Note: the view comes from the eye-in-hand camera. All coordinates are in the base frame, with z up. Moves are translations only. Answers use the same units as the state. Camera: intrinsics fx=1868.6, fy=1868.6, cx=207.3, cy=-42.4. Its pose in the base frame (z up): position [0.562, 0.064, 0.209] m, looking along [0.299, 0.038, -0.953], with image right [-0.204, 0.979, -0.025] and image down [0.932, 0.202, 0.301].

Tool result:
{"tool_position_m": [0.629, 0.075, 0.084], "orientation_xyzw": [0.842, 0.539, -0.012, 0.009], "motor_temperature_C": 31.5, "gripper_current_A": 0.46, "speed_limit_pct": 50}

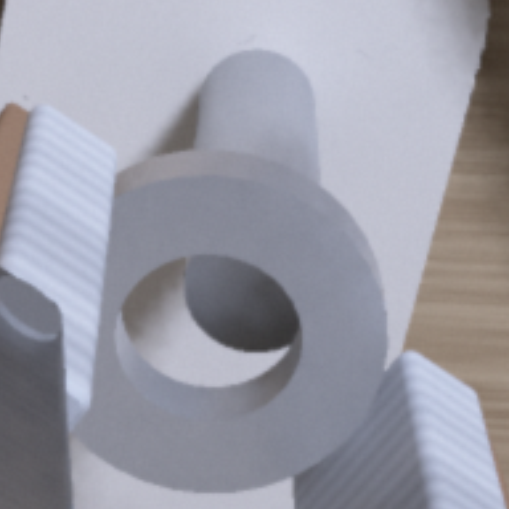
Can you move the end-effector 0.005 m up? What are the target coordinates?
[0.629, 0.075, 0.089]
